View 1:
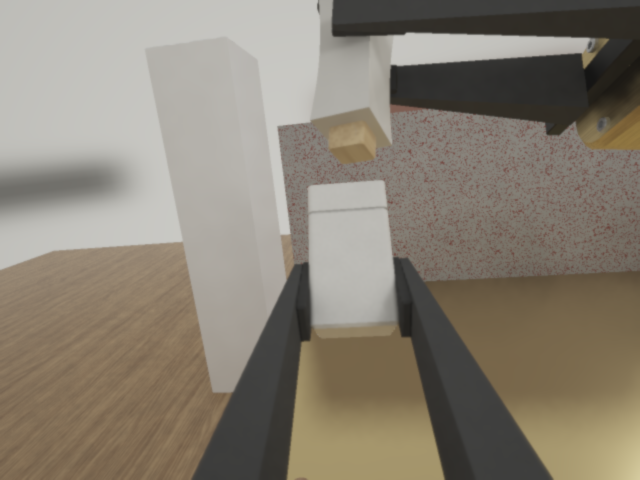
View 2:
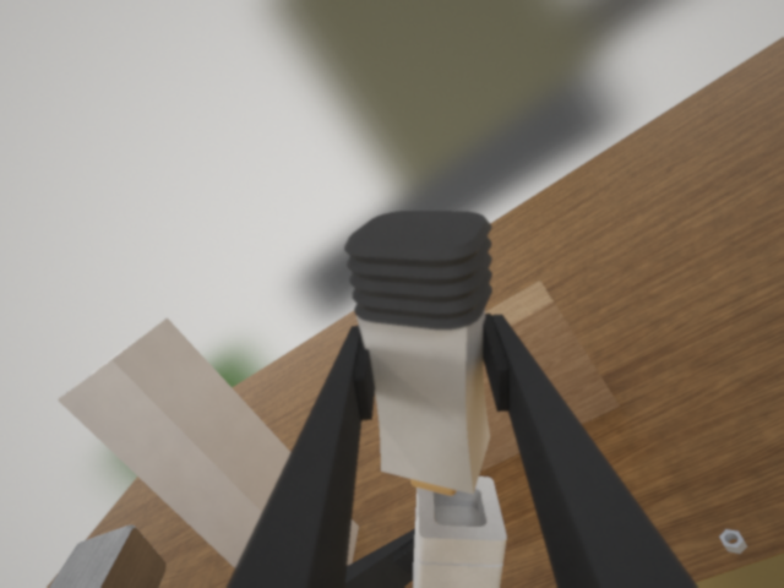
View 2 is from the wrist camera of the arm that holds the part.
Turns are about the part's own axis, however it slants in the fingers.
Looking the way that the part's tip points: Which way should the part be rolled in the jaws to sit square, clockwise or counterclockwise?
counterclockwise
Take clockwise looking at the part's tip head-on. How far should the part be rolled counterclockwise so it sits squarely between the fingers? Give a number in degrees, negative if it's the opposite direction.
-21
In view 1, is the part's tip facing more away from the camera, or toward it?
toward
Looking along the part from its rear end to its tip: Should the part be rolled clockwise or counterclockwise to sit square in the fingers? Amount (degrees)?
21° counterclockwise
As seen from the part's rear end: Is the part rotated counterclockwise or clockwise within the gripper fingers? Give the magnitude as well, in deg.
21° clockwise
